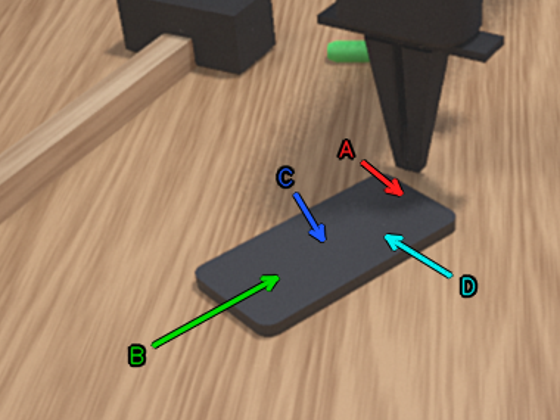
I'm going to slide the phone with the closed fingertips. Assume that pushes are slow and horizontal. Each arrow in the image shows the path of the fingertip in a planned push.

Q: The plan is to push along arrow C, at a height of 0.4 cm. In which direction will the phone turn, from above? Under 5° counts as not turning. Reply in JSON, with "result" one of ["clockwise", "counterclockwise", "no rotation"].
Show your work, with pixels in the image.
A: The push goes from [295, 194] to [322, 239].
In the image, it goes mostly down.
The center of mass is at [329, 249].
The push's line passes through the center of mass.
Pushing down, through the center of mass, slides it with almost no turn.
Answer: {"result": "no rotation"}
